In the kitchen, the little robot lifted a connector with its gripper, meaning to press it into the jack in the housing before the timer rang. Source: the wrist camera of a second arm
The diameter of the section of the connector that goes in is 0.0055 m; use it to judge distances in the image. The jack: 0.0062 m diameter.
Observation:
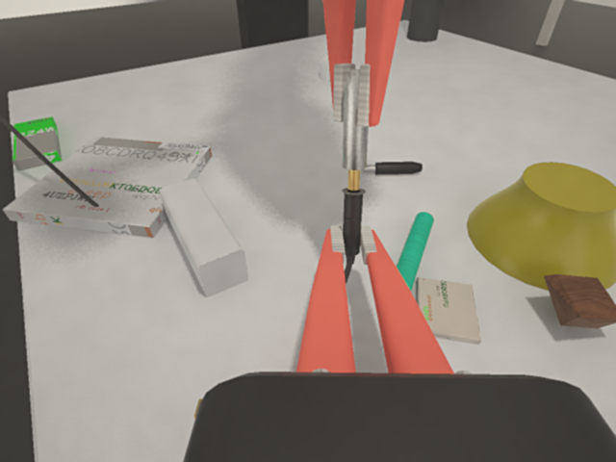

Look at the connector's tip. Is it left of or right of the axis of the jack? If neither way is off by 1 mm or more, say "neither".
neither

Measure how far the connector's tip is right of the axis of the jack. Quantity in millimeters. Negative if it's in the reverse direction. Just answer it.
0
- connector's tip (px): (353, 190)
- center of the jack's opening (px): (353, 191)
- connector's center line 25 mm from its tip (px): (355, 135)
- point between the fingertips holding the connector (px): (355, 123)

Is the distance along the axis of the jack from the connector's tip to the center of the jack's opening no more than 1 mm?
yes
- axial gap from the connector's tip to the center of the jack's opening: 1 mm
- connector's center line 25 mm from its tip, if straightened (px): (356, 135)
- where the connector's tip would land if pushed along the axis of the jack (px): (353, 191)
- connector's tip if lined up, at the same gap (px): (353, 190)
